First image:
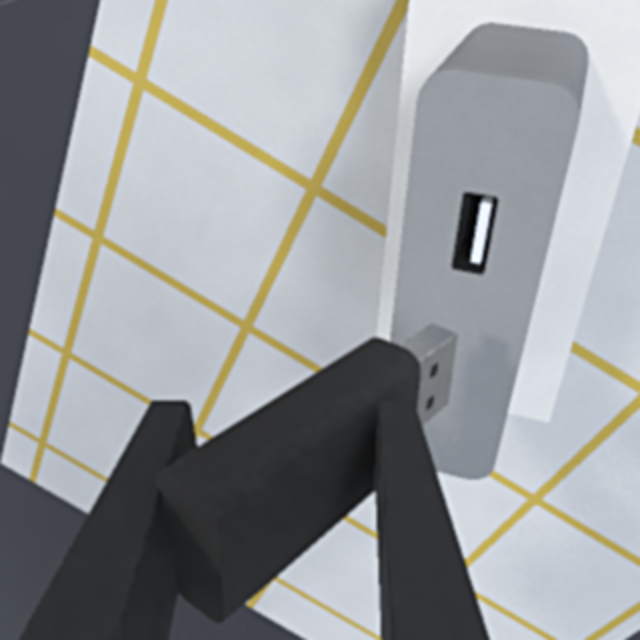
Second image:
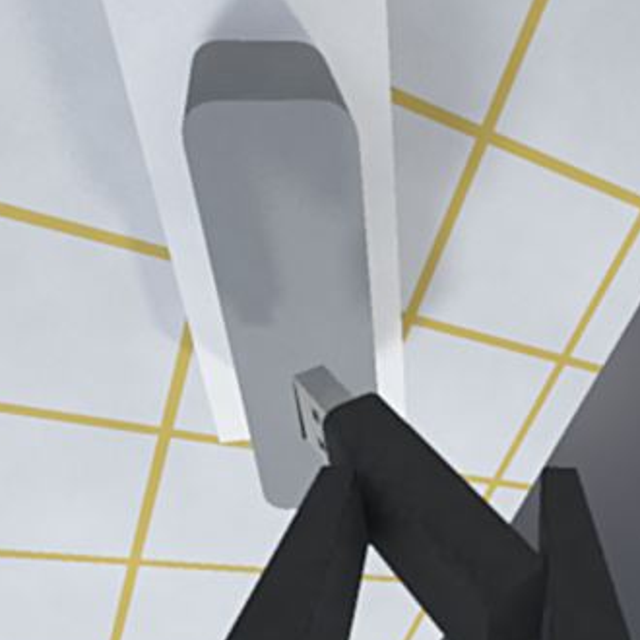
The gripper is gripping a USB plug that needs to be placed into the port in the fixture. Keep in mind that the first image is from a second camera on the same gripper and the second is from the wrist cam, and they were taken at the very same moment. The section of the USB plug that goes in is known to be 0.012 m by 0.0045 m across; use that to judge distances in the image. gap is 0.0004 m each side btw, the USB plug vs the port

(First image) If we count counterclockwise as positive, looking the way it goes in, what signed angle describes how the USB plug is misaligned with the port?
3°

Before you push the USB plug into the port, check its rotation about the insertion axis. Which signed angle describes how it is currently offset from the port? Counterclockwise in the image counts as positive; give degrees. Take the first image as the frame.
+3°

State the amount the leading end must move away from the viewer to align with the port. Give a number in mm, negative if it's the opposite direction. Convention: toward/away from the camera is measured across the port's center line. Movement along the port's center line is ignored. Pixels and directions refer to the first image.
-12.8

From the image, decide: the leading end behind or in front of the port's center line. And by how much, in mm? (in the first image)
Behind, 12.8 mm

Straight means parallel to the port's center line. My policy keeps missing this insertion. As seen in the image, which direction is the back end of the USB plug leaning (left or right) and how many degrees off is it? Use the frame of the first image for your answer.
Left, 21 degrees

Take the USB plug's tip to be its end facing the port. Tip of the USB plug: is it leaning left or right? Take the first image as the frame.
Right.
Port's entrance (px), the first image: [474, 234]
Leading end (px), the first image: [440, 364]
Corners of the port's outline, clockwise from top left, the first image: [463, 190], [499, 197], [484, 275], [450, 269]
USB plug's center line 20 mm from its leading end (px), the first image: [353, 429]
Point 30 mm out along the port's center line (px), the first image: [432, 338]
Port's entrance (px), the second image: [314, 408]
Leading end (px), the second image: [314, 402]
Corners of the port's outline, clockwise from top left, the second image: [292, 379], [326, 375], [333, 435], [302, 440]
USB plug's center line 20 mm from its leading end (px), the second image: [388, 485]
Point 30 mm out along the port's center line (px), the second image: [334, 536]
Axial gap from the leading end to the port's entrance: 16.1 mm
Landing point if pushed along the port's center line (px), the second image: [304, 343]
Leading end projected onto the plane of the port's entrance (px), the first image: [460, 309]
